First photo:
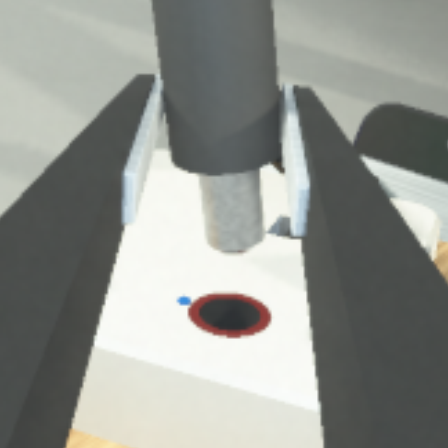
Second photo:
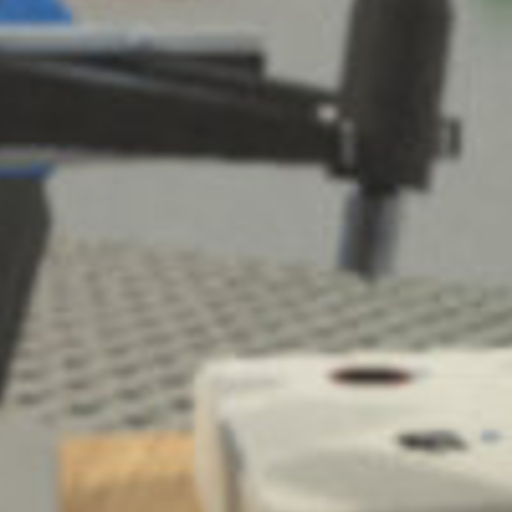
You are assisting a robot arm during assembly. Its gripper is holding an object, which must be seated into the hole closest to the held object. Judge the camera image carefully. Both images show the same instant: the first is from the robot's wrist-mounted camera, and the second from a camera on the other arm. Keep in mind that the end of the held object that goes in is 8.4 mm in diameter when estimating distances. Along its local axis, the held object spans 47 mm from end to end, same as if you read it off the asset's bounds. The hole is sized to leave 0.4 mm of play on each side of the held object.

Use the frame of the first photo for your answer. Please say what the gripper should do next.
Tilt the object's rear end 9° right, pivoting on its tip. Move the object 3 mm to the far side. Then slide it straight in.
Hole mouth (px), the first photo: (229, 314)
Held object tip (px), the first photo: (236, 244)
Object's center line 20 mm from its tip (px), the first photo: (222, 111)
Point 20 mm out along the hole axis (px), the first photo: (240, 191)
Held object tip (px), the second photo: (362, 283)
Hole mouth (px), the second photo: (371, 376)
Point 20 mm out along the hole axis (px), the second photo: (373, 236)
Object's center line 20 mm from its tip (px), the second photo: (383, 144)
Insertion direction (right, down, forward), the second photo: [-0.01, 1.00, 0.05]
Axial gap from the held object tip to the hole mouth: 13 mm
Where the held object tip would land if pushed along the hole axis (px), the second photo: (361, 372)
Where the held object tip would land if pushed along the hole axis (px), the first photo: (229, 323)
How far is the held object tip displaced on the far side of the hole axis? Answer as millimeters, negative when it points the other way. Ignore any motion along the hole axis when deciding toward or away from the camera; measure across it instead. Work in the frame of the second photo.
+2
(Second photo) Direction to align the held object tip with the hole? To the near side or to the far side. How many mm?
Near side, 2 mm
